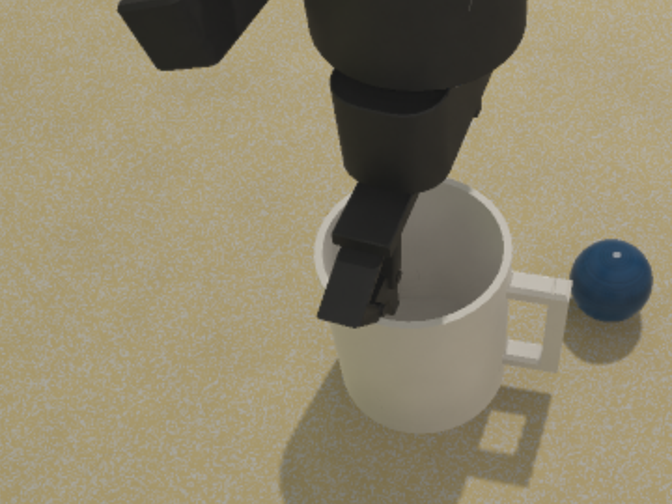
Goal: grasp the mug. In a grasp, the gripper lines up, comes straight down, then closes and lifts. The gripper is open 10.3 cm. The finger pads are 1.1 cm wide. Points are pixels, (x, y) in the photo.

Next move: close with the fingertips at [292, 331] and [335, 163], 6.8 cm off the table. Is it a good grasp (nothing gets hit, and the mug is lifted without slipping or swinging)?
No
